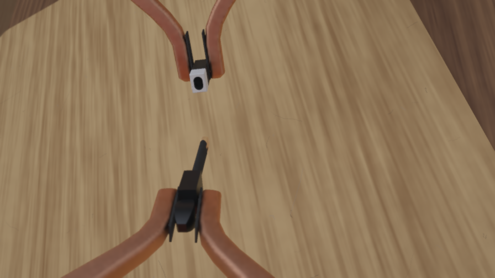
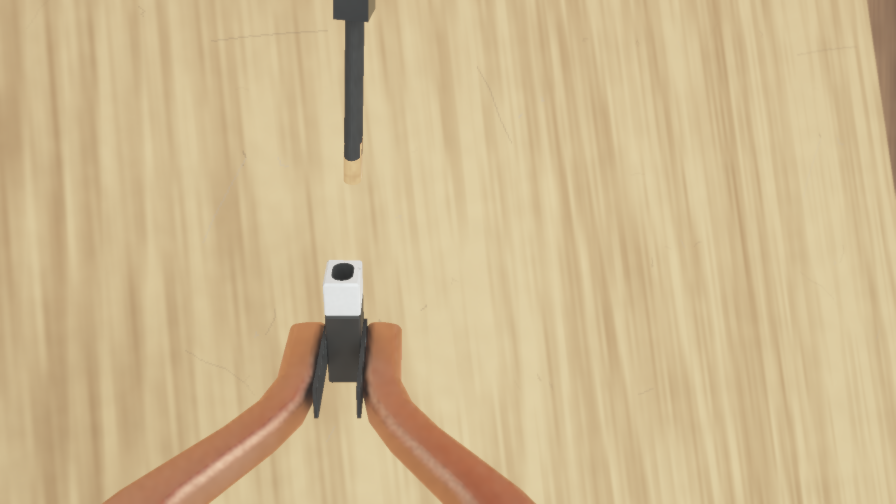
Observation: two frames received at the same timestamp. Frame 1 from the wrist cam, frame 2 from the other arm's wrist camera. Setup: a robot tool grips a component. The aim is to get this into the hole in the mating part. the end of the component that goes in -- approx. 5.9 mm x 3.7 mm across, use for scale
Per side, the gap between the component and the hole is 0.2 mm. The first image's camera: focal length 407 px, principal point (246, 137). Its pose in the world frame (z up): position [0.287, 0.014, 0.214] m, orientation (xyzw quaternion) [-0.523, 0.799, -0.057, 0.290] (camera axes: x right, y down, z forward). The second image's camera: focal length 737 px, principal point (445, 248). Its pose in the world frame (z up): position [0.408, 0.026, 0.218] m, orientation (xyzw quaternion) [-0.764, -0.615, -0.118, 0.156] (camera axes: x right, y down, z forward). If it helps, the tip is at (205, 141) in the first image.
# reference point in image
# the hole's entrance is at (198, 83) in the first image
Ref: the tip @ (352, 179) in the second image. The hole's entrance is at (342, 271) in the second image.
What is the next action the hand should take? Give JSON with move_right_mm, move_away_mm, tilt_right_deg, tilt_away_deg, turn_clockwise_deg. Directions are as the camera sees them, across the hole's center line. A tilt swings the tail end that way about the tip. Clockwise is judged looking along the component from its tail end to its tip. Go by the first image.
{"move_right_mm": -8.9, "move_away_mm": -24.1, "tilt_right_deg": 2, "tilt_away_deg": -1, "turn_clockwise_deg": -4}
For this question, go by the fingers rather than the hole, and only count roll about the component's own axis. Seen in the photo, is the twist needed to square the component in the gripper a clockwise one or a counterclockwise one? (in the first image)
It's a clockwise twist.
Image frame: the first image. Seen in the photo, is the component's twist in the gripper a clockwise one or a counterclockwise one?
It's a counterclockwise twist.
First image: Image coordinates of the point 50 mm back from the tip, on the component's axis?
(187, 207)
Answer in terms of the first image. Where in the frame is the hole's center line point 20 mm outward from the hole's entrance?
(193, 99)
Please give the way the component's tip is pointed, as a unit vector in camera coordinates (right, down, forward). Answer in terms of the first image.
[0.03, -0.45, 0.89]
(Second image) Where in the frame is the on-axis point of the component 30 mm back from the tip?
(354, 37)
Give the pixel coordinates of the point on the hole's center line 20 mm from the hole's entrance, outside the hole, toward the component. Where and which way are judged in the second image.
(338, 174)
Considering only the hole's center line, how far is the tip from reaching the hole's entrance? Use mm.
7.0 mm
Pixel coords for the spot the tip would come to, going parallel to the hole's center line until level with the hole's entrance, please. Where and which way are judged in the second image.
(354, 208)
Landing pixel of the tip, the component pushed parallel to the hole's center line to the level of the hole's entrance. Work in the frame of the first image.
(206, 134)
